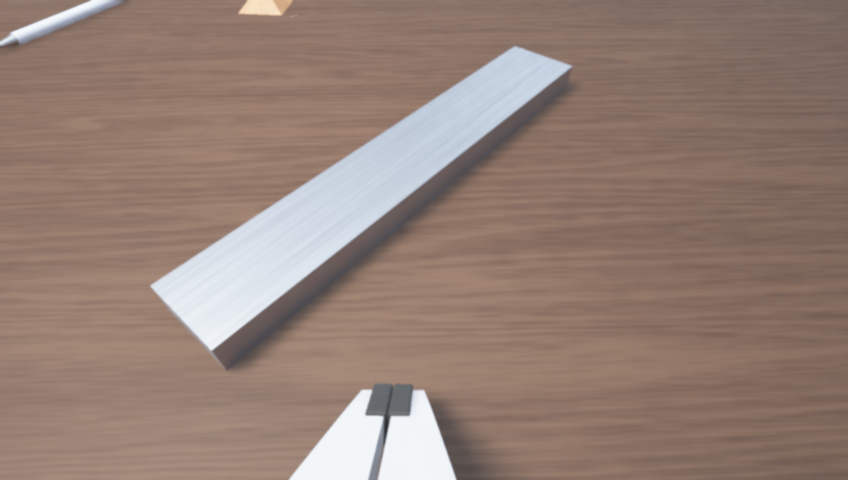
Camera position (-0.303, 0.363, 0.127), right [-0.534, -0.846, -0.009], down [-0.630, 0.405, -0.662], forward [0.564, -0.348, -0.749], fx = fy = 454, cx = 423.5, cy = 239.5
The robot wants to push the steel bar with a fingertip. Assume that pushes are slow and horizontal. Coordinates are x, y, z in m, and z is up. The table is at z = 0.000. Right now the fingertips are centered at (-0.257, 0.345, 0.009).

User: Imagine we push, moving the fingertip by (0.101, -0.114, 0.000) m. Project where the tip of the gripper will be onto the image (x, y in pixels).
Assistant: (496, 97)

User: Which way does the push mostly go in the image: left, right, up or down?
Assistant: up

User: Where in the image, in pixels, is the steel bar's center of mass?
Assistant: (411, 162)

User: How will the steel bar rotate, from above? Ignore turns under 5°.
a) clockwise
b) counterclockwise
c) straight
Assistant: b

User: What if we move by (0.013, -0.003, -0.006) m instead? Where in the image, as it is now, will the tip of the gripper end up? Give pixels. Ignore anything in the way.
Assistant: (381, 364)
